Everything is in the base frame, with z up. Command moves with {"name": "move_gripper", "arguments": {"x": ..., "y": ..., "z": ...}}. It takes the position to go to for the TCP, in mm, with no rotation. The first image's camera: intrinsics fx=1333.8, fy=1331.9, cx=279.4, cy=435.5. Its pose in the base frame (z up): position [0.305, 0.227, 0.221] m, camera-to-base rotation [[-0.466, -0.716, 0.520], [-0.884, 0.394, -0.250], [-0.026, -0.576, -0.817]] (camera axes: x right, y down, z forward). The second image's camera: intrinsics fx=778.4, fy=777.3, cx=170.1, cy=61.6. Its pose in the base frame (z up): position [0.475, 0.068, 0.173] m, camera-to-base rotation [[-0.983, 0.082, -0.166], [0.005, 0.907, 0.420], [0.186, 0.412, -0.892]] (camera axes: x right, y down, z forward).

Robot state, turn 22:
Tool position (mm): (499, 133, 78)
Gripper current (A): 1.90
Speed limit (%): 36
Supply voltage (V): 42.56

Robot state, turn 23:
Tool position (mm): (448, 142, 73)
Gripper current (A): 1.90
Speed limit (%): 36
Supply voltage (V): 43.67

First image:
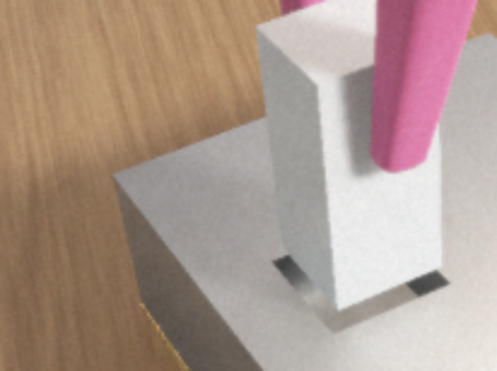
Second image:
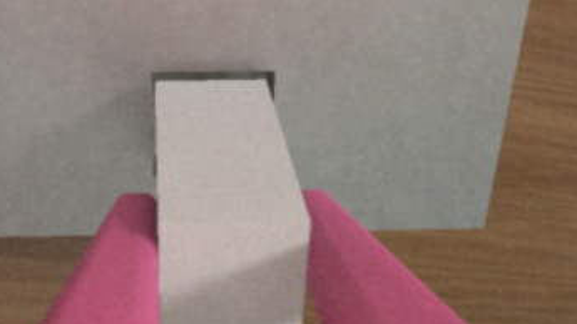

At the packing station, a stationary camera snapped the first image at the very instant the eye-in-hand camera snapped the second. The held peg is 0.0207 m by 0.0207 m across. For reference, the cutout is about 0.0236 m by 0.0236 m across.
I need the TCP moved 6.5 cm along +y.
{"name": "move_gripper", "arguments": {"x": 448, "y": 207, "z": 73}}

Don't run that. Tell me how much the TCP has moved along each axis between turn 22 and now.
(-51, 9, -5)

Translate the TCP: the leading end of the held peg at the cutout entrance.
{"name": "move_gripper", "arguments": {"x": 447, "y": 143, "z": 70}}

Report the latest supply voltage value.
43.67 V
